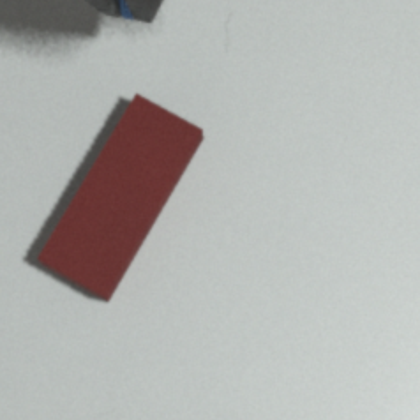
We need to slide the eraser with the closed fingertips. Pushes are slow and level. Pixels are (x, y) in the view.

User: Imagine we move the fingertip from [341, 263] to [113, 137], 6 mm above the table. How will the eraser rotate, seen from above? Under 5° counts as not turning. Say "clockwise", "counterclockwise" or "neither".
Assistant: counterclockwise
